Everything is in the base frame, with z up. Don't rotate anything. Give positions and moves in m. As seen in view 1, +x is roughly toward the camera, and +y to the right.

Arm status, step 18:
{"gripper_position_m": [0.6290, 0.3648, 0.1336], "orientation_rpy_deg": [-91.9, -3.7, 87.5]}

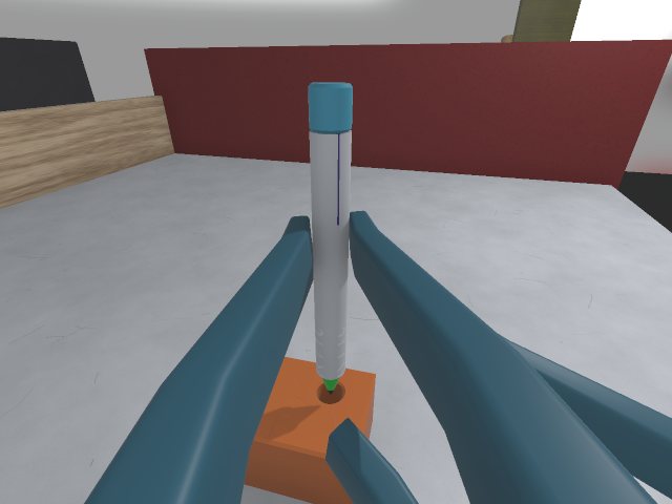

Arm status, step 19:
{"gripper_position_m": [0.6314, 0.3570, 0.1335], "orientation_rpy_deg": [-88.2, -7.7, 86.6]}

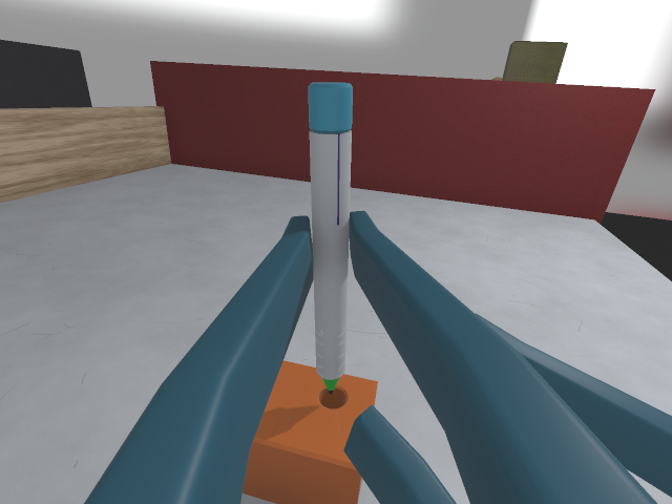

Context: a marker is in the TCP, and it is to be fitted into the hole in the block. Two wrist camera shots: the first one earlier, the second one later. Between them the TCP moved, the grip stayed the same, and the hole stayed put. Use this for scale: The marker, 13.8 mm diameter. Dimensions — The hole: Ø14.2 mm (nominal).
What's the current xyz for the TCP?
[0.6314, 0.3570, 0.1335]

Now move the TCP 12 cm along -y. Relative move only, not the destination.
[0.0000, -0.1200, 0.0000]

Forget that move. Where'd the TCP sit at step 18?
[0.6290, 0.3648, 0.1336]
